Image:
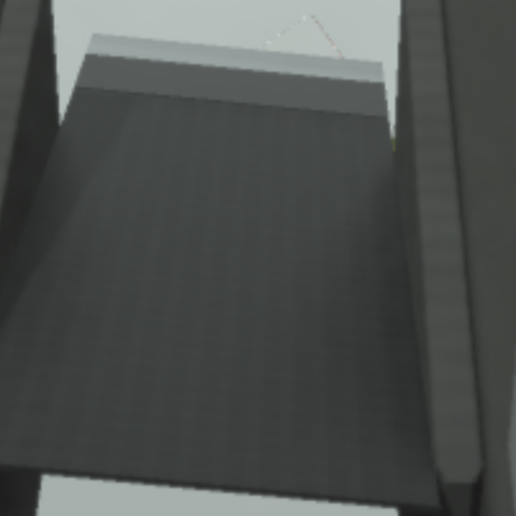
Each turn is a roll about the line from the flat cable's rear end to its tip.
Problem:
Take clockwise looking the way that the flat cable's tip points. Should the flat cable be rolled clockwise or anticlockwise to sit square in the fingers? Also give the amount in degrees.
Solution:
Anticlockwise, 5.1°
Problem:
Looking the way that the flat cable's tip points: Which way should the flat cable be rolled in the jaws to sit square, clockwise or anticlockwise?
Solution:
Anticlockwise
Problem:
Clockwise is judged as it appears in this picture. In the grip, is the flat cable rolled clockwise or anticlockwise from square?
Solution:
Clockwise
